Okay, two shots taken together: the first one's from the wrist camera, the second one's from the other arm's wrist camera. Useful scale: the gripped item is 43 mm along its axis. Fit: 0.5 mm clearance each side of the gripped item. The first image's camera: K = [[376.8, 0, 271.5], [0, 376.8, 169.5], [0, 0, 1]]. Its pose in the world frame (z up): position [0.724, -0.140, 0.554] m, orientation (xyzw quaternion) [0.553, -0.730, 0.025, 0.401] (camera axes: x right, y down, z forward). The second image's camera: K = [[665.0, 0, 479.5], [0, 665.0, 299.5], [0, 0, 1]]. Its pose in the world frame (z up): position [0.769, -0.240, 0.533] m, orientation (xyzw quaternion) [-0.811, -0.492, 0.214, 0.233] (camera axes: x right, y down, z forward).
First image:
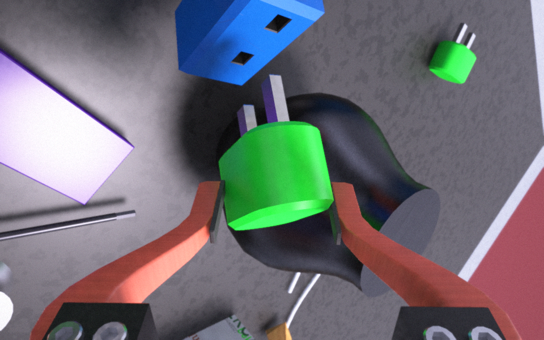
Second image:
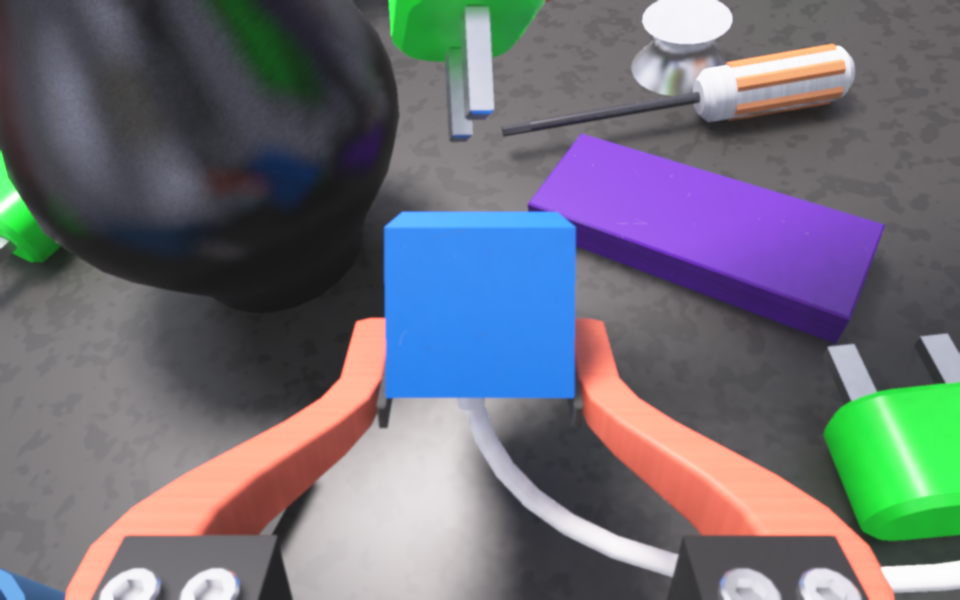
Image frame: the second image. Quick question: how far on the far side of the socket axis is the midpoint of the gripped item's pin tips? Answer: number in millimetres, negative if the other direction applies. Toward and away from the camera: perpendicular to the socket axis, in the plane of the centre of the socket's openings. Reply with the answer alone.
5.3

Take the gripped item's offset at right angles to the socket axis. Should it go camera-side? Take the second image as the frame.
Yes.

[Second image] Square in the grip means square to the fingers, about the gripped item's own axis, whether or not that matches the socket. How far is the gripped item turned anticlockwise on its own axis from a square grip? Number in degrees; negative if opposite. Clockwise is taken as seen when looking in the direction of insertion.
-26

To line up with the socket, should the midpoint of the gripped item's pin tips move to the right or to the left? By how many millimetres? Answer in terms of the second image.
0.3 mm right

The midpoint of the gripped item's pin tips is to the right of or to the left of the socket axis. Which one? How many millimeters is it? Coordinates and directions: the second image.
0.3 mm left

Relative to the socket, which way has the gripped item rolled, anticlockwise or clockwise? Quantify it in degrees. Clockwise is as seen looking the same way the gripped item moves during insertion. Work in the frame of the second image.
10 degrees anticlockwise

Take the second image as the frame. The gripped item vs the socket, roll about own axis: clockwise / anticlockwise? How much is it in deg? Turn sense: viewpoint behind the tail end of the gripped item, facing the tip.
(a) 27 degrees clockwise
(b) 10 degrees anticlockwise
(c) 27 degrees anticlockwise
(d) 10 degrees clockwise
b

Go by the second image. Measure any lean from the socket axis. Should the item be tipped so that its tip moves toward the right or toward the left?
Its tip should move toward the left.

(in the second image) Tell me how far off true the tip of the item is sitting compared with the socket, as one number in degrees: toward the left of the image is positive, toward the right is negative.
-3°
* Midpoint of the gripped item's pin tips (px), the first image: [256, 94]
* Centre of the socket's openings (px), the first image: [258, 42]
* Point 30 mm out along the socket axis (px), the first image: [269, 123]
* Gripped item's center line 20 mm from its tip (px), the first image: [266, 149]
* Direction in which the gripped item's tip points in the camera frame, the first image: [-0.17, -0.96, 0.23]
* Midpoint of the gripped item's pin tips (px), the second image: [469, 129]
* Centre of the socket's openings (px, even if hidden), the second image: [470, 218]
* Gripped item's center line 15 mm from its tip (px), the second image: [464, 47]
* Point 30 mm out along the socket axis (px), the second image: [470, 49]
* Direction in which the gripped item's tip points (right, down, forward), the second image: [0.05, 1.00, 0.07]
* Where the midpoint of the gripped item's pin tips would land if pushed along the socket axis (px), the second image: [469, 220]
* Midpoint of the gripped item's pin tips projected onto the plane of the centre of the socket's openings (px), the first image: [251, 50]

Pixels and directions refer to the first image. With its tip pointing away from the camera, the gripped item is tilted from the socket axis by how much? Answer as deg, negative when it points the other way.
-2

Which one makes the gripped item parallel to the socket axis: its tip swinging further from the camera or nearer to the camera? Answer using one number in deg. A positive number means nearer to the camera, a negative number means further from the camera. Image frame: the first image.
-2
